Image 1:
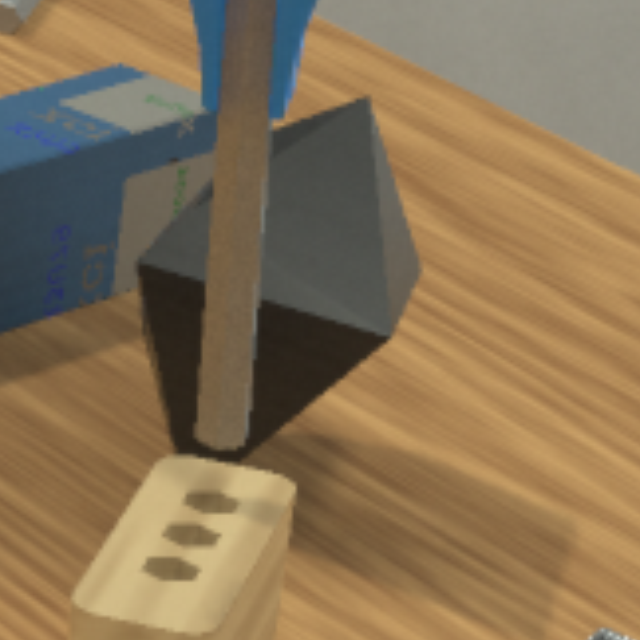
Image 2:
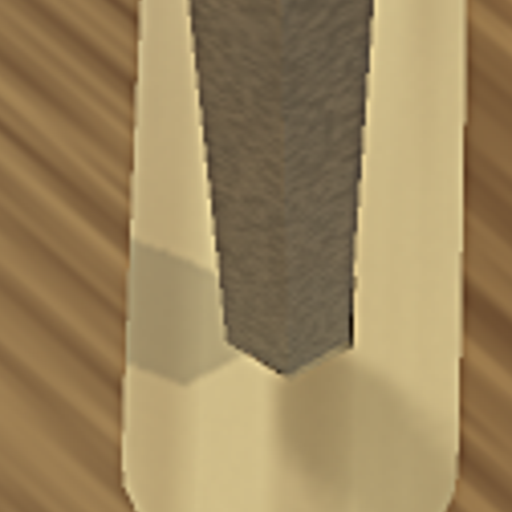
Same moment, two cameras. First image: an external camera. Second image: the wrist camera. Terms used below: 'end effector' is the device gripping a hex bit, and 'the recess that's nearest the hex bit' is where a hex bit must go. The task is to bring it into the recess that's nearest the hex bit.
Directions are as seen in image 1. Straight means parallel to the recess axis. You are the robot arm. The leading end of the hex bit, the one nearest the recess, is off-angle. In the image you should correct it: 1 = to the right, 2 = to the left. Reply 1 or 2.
2
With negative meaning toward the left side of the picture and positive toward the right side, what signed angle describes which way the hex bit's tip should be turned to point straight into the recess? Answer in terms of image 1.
-3°
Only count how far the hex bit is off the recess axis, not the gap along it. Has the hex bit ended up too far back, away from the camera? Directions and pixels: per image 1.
Yes
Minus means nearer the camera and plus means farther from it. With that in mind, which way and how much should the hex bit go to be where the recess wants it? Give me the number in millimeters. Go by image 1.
-2 mm
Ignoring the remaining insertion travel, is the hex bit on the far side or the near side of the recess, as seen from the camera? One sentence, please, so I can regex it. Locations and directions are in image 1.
It is on the far side.
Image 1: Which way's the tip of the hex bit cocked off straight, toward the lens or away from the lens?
Away
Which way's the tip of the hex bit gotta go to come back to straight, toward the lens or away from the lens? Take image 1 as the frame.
Toward
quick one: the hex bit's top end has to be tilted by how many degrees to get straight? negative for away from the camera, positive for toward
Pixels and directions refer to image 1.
-9°
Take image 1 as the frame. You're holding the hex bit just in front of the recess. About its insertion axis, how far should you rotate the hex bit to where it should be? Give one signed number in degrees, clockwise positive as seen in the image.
+3°
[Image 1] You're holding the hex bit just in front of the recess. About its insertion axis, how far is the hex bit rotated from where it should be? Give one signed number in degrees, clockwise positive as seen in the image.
-3°
